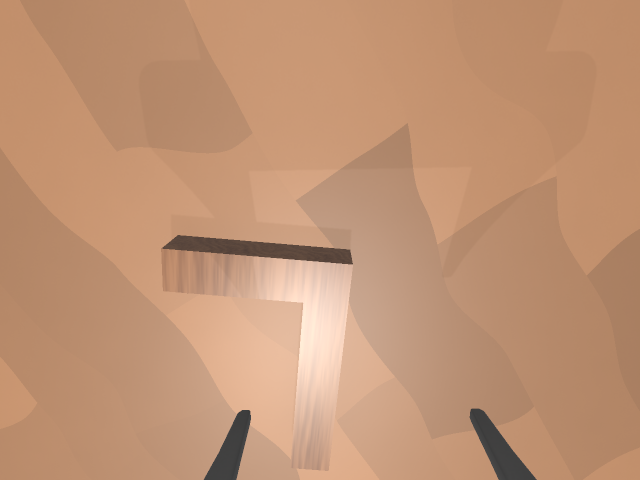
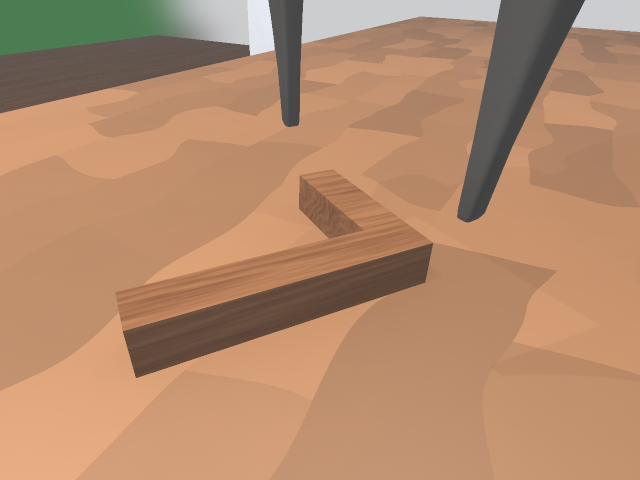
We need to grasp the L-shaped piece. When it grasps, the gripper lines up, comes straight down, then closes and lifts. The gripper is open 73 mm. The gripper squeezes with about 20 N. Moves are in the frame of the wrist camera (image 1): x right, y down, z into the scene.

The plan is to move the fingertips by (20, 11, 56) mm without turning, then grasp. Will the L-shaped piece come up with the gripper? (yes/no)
no

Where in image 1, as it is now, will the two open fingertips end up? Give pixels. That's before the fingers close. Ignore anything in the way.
(314, 385) and (467, 384)

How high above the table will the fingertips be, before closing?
8 mm
